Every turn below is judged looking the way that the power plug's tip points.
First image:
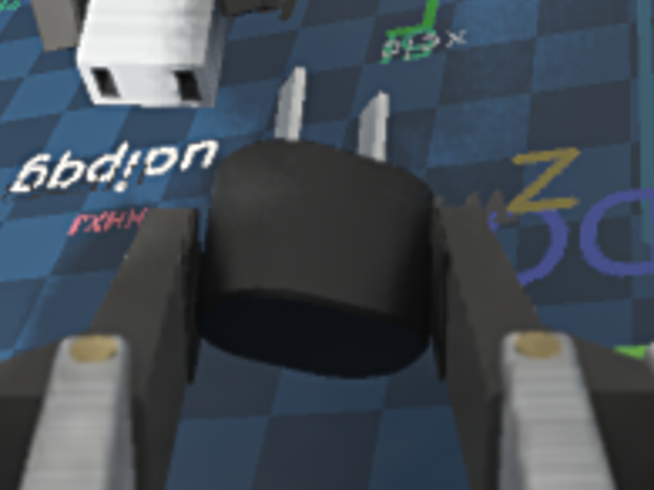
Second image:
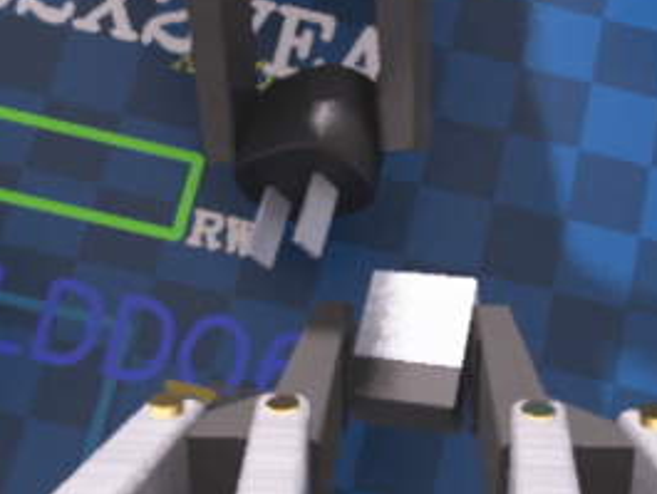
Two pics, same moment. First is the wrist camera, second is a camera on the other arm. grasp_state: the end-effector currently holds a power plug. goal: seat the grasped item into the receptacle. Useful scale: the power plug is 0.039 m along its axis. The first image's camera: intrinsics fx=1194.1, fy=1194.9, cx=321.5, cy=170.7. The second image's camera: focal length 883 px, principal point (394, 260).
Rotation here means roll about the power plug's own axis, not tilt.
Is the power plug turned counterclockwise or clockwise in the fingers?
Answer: Clockwise
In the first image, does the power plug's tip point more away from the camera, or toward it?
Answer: Away
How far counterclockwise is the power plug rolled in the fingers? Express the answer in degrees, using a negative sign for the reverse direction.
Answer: -22
